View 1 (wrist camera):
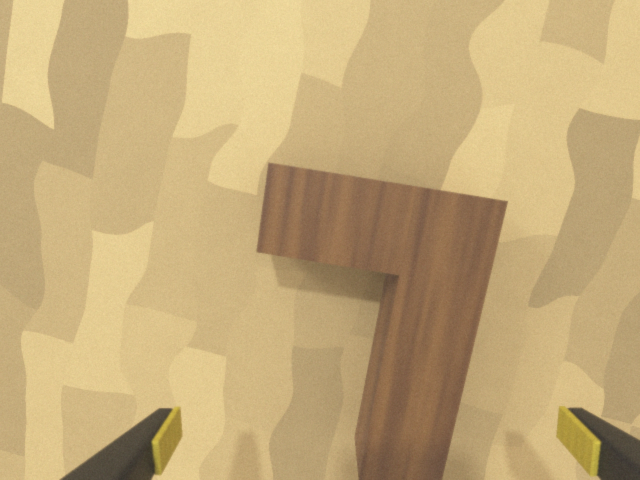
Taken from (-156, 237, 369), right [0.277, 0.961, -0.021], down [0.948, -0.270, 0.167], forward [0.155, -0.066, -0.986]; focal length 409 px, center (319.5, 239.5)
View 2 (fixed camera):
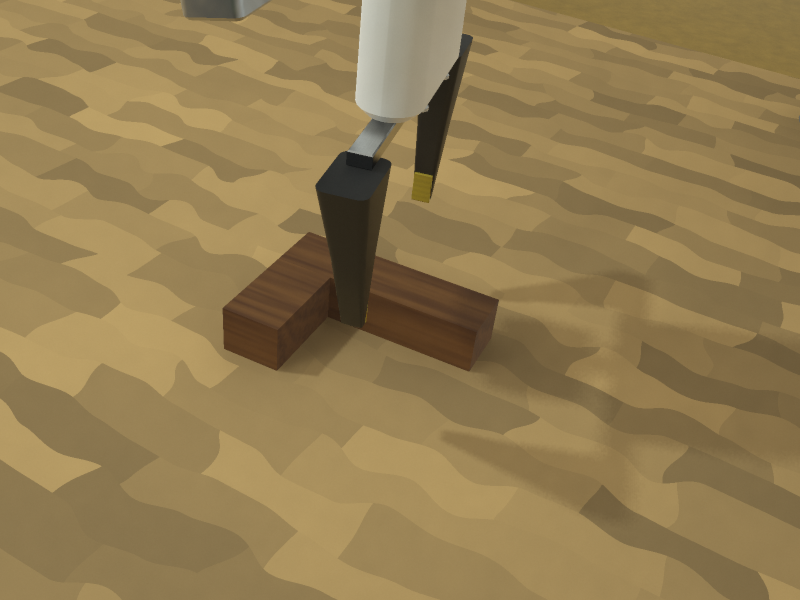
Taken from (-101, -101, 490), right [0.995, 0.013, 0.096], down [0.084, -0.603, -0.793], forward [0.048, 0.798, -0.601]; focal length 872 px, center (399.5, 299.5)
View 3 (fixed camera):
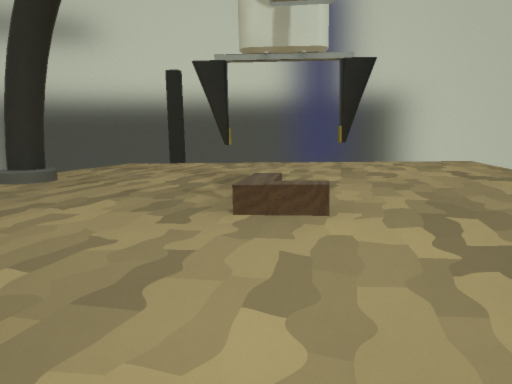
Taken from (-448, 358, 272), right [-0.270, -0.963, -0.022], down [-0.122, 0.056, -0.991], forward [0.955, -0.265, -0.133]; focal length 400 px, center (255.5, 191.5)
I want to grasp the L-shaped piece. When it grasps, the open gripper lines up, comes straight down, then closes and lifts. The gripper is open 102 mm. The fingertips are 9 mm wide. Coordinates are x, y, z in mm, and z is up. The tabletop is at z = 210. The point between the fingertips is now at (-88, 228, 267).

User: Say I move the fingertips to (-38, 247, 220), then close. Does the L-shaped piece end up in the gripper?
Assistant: Yes

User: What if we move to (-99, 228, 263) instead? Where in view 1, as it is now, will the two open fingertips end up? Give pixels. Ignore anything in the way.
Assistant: (173, 377) and (541, 376)

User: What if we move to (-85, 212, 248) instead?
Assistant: (158, 407) and (476, 407)

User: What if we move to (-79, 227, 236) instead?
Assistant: (216, 390) and (507, 389)

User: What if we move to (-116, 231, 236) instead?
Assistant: (196, 291) and (499, 289)

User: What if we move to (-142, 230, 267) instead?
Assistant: (118, 231) and (523, 227)

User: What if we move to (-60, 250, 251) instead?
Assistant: (290, 452) and (612, 452)
